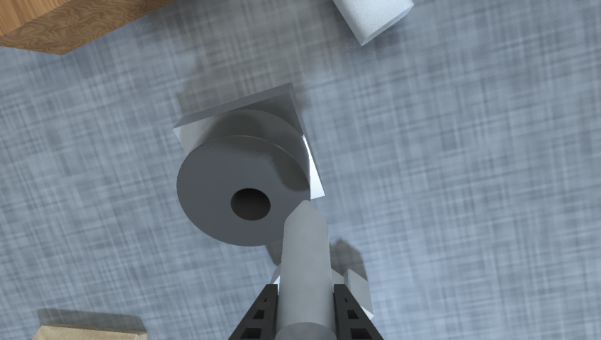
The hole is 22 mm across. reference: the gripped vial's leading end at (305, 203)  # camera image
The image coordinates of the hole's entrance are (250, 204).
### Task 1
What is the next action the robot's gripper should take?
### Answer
Shift the gripped vial 28.8 mm left and 13.0 mm away from the camera. Then slide it straight in.
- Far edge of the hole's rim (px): (249, 220)
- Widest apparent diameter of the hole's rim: 40 px
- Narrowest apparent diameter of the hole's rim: 32 px
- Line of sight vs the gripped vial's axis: 35.5°
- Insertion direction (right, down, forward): [0.01, -0.50, 0.87]
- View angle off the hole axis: 36.6°
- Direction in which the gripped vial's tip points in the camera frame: [0.01, -0.50, 0.87]
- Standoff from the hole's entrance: 11.7 mm
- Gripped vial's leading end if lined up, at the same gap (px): (247, 218)
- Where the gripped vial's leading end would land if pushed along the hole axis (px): (305, 191)
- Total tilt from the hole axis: 0.3°
